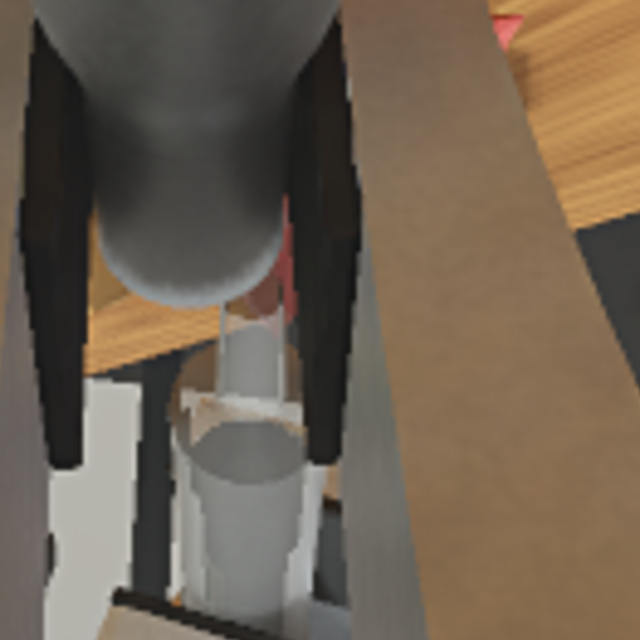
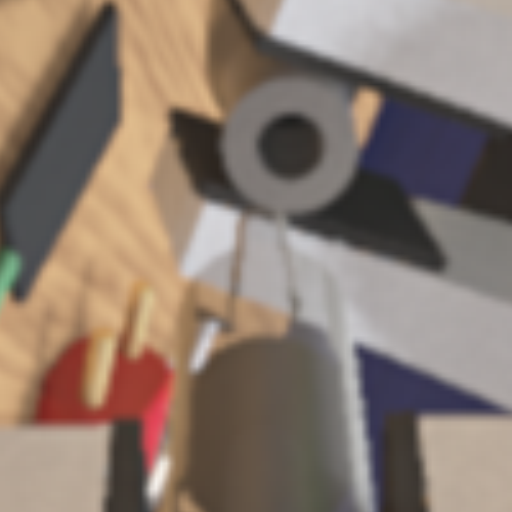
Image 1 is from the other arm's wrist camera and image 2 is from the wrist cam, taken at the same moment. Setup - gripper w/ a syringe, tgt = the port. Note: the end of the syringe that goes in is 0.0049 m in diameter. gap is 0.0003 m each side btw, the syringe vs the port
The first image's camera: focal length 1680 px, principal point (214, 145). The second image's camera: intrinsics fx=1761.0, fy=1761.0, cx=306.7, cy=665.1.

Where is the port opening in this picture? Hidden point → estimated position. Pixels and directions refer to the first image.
(190, 225)

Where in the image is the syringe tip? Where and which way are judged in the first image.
(252, 292)

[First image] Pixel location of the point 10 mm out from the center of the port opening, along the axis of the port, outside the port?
(191, 306)

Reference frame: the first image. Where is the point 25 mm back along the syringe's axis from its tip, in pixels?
(249, 449)

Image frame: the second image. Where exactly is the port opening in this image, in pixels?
(290, 147)

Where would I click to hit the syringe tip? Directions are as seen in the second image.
(261, 231)

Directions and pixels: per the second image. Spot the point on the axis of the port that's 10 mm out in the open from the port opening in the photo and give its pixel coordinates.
(294, 188)

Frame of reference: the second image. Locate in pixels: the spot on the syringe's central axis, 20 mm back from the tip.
(264, 340)

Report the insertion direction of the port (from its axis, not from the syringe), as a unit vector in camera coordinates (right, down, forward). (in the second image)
[-0.03, -0.55, 0.83]

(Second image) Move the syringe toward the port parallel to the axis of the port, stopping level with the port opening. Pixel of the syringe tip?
(260, 185)

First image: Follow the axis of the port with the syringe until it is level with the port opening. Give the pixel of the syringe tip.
(256, 207)

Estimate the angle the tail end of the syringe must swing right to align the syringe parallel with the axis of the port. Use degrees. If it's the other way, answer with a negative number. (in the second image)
0

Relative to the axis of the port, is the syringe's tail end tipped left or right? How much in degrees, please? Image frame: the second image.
0°

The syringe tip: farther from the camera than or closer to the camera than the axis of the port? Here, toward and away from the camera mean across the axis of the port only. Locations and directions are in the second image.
farther

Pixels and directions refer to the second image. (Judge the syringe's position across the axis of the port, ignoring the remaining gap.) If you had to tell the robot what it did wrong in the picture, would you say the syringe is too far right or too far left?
I'd say it's too far left.

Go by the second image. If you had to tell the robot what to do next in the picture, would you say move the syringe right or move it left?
I'd say move it right.
